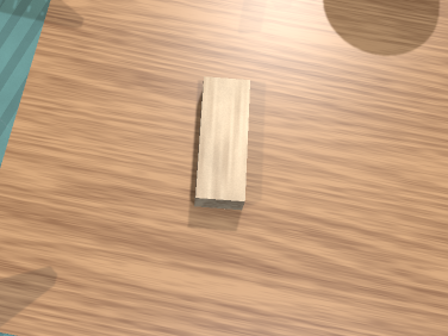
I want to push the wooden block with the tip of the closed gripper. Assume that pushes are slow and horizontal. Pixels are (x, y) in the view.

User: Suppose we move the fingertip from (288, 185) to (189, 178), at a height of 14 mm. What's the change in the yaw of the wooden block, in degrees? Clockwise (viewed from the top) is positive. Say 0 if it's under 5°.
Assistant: 46

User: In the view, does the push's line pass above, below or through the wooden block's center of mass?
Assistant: Below it

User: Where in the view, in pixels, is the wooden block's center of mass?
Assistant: (222, 142)

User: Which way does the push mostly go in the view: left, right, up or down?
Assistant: left
